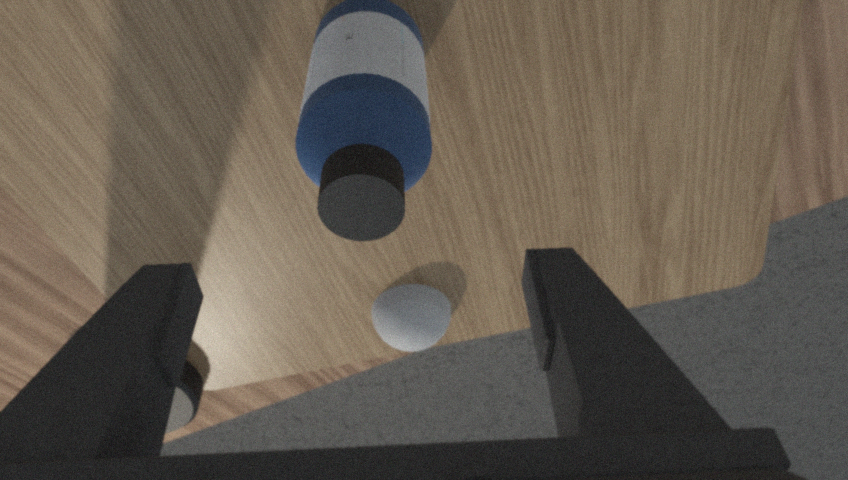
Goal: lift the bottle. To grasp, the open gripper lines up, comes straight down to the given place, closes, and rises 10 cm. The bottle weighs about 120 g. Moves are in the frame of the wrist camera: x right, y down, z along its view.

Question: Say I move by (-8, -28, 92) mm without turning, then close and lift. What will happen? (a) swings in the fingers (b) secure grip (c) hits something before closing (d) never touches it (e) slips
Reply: b

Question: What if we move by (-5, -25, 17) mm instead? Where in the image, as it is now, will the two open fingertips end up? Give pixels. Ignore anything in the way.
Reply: (204, 160) and (488, 149)

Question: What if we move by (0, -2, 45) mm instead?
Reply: (259, 258) and (496, 249)

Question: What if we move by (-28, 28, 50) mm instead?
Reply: (159, 371) and (390, 361)

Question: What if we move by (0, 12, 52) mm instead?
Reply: (266, 311) and (493, 301)
